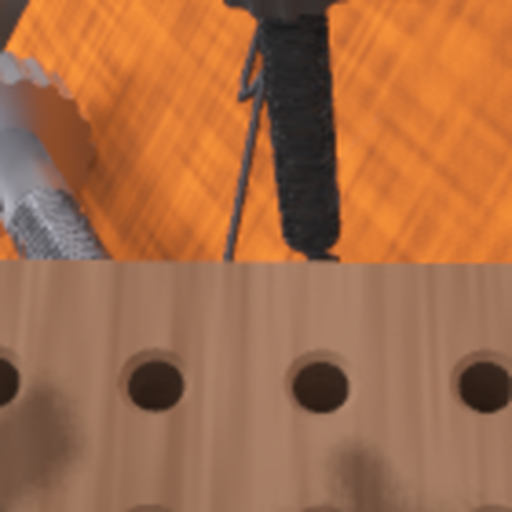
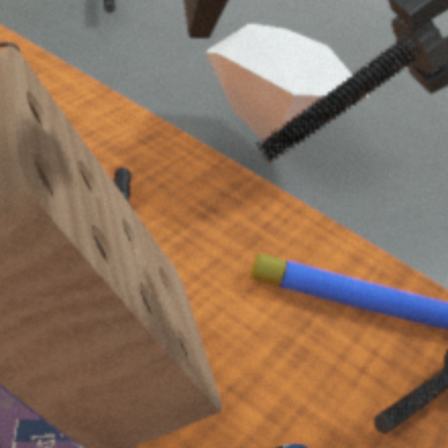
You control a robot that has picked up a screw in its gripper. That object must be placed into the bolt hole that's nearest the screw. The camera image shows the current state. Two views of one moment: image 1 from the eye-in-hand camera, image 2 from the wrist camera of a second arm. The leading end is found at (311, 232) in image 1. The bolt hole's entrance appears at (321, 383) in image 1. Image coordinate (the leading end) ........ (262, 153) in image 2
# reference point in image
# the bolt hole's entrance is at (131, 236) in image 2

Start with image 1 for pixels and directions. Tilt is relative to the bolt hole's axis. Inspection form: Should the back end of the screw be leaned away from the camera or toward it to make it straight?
The back end should be leaned 5° toward the camera.
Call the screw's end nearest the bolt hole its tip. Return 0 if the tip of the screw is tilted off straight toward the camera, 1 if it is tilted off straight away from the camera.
0
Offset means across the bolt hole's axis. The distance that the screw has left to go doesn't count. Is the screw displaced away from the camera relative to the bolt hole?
Yes
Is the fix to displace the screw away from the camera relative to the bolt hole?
No
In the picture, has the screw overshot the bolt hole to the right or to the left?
It has overshot to the left.
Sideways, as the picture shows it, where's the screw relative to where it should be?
Too far left
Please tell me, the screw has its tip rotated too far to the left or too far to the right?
Too far to the right.
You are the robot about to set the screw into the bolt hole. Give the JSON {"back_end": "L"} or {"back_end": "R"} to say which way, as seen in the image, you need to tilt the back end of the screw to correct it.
{"back_end": "R"}
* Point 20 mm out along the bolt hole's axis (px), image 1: (326, 307)
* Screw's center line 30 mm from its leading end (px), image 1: (293, 31)
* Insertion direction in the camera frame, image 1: [-0.01, 0.53, 0.84]
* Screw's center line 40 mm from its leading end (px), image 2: (412, 46)
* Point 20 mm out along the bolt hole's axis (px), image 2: (215, 193)
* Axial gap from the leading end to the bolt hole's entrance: 32.4 mm
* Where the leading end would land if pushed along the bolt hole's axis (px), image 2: (126, 224)
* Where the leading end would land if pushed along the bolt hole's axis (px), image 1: (306, 367)
